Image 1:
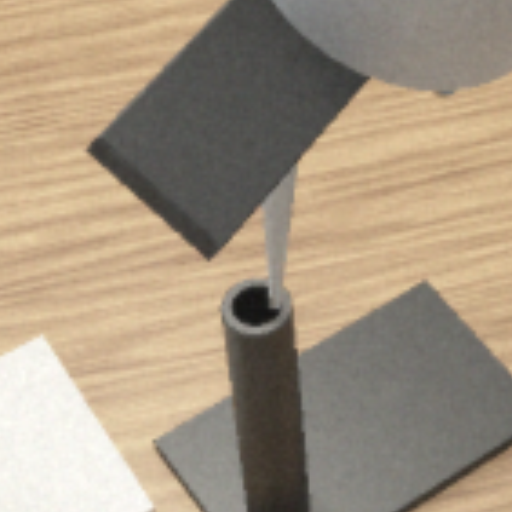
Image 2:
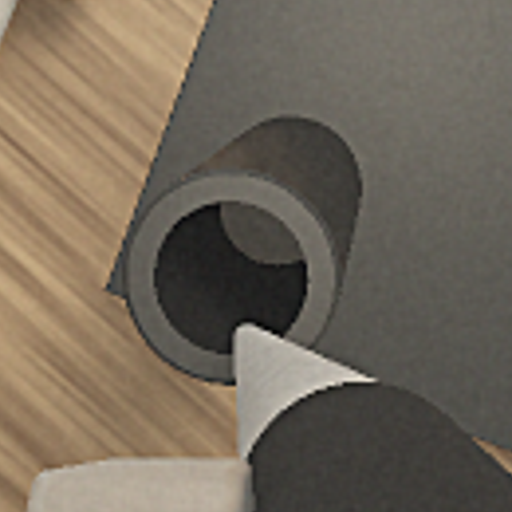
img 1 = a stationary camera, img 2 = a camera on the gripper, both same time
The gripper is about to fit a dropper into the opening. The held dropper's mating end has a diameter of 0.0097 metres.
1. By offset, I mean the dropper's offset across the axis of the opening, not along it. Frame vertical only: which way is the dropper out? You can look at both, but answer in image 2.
Toward the bottom
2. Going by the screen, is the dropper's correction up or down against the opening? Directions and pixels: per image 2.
The correction is up on the screen.
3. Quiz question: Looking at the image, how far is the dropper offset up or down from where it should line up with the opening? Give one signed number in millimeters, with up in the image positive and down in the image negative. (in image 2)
-4 mm
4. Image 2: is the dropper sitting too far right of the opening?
yes
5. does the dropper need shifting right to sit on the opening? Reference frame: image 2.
no
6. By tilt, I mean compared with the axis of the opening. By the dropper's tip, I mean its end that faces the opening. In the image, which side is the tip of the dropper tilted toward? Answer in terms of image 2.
Left
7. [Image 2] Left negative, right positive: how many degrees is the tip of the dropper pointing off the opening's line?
-9°
